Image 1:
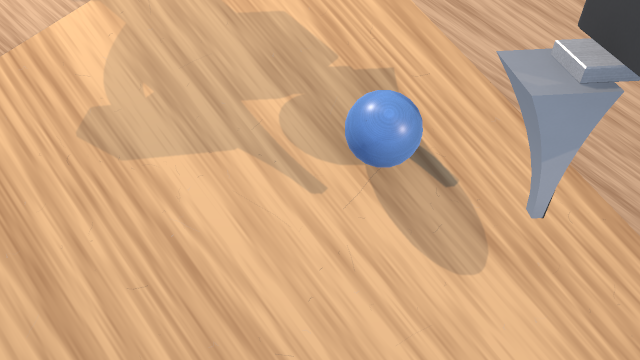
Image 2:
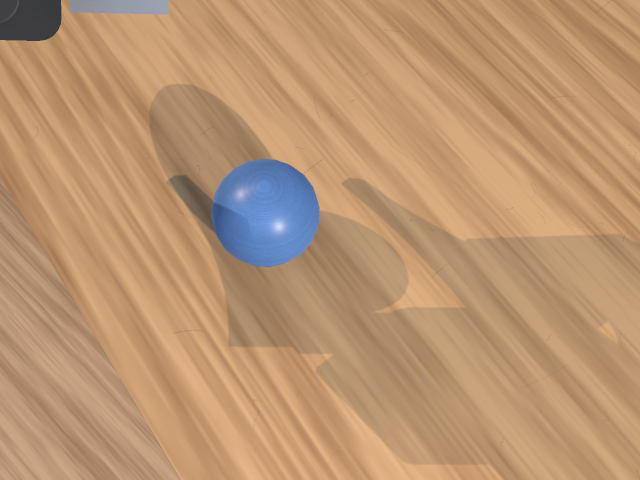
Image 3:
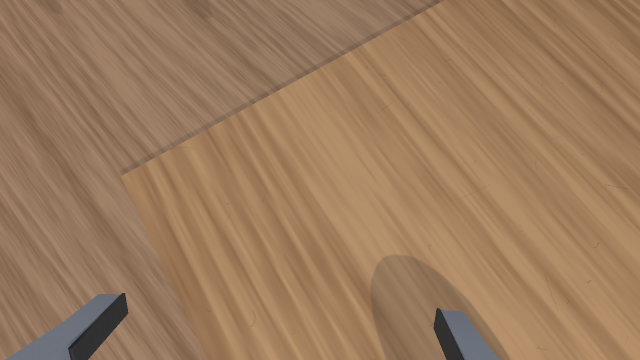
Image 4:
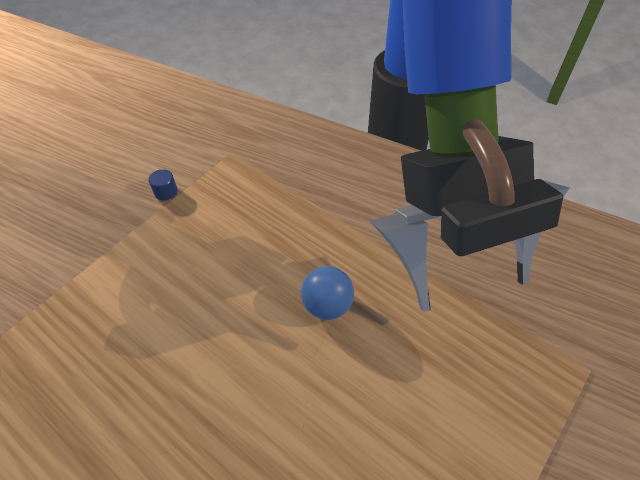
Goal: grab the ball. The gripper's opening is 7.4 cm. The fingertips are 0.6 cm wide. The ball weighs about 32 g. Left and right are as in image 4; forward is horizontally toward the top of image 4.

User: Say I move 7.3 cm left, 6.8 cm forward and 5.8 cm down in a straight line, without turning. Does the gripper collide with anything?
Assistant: Yes.
